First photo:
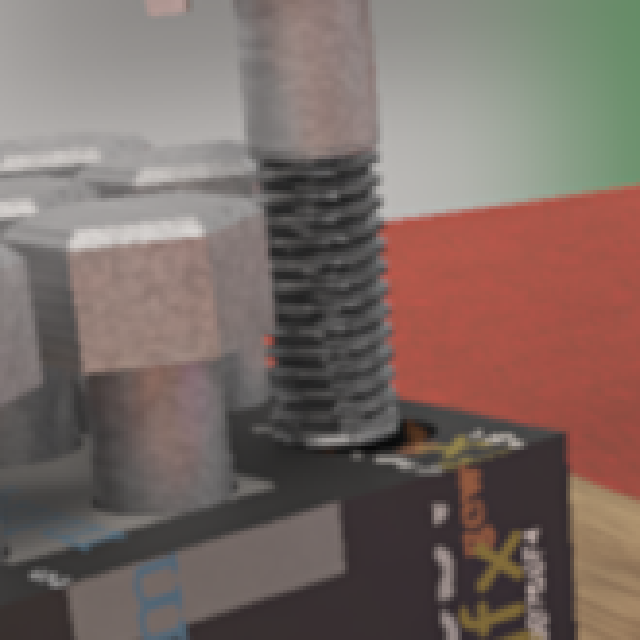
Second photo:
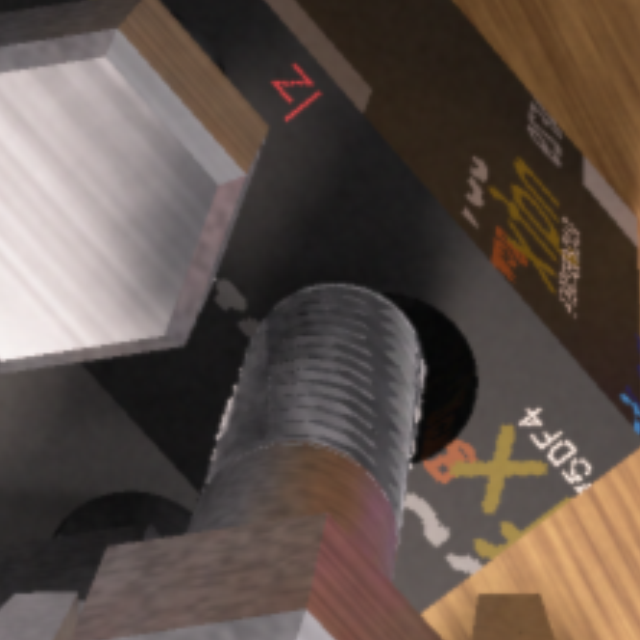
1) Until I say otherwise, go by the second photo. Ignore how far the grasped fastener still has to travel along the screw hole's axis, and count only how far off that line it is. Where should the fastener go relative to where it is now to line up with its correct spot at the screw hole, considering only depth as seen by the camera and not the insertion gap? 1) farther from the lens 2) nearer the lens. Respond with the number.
1

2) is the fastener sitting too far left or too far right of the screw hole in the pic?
too far left

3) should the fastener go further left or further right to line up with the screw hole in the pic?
further right

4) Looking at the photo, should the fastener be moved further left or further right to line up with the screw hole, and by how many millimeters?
Further right, 4.6 mm
